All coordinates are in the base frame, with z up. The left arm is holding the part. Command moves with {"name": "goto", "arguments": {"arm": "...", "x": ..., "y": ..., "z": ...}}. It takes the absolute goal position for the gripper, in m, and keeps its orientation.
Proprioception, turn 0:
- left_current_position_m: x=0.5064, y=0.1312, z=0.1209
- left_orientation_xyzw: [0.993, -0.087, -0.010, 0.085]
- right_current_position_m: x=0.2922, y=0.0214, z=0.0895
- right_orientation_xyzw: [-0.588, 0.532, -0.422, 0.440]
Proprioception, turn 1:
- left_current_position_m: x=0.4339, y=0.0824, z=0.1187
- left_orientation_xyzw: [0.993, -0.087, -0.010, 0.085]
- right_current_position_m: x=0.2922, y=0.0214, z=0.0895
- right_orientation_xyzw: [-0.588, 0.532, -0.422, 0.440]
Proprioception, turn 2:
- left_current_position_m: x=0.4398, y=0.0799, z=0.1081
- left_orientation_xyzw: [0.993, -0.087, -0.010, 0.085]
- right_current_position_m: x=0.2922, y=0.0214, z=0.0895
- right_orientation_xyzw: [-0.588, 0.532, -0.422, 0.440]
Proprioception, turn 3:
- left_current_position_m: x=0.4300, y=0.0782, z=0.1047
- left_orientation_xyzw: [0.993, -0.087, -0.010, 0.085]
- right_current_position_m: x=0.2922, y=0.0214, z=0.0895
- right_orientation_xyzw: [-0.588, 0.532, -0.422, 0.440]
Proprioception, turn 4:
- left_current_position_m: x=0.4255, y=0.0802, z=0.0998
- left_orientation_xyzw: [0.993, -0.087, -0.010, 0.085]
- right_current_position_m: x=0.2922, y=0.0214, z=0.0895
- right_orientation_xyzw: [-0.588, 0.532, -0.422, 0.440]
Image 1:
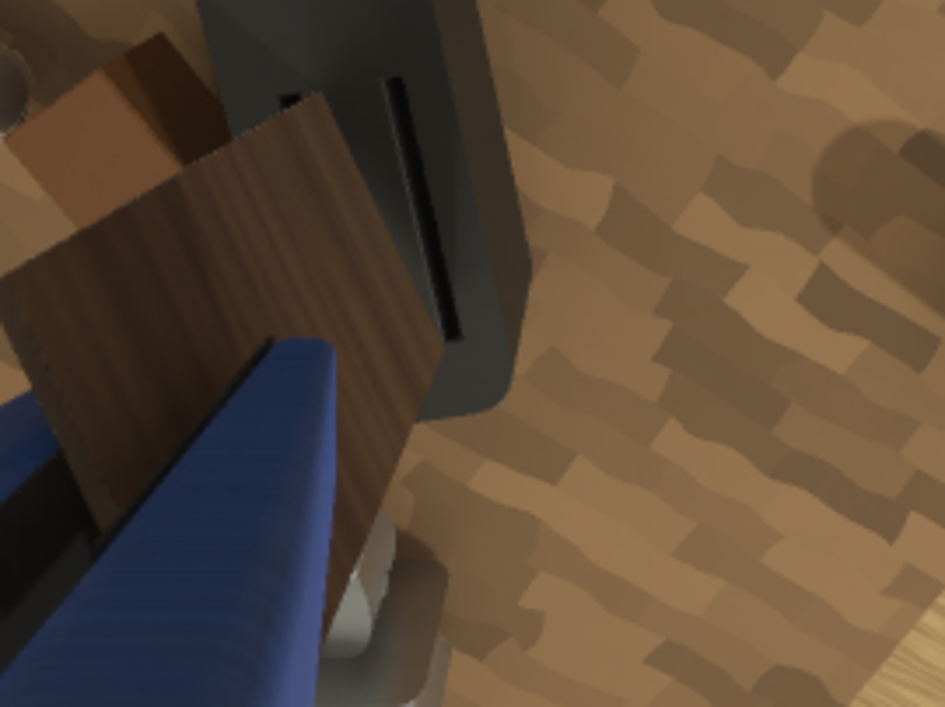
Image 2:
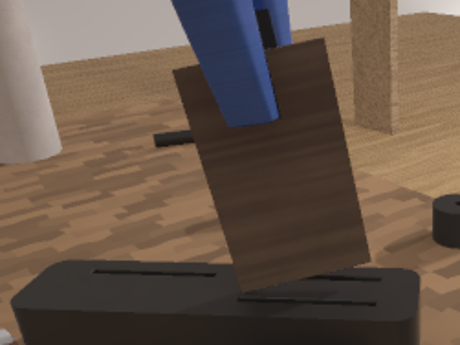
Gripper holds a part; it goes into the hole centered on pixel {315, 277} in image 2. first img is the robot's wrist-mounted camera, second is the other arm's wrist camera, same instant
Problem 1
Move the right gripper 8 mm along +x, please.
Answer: {"name": "goto", "arguments": {"arm": "right", "x": 0.3002, "y": 0.0214, "z": 0.0895}}
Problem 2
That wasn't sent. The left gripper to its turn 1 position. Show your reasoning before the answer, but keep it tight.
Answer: Now at x=0.4255, y=0.0802, z=0.0998
Move by x=0.0084, y=0.0022, z=0.0189
x: 0.4255 + 0.0084 = 0.4339
y: 0.0802 + 0.0022 = 0.0824
z: 0.0998 + 0.0189 = 0.1187
So: {"name": "goto", "arguments": {"arm": "left", "x": 0.4339, "y": 0.0824, "z": 0.1187}}
